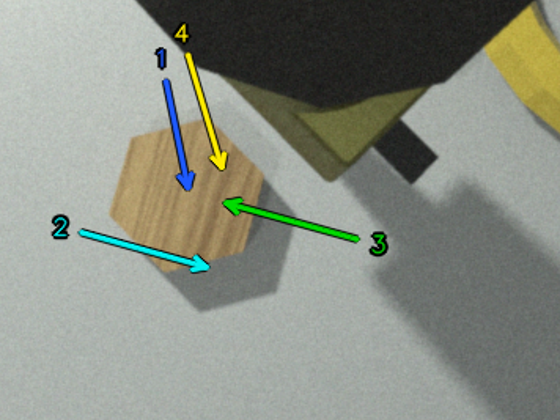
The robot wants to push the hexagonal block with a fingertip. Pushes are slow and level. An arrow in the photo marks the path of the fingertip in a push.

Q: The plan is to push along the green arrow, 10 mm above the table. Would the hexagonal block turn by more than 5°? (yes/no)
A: no
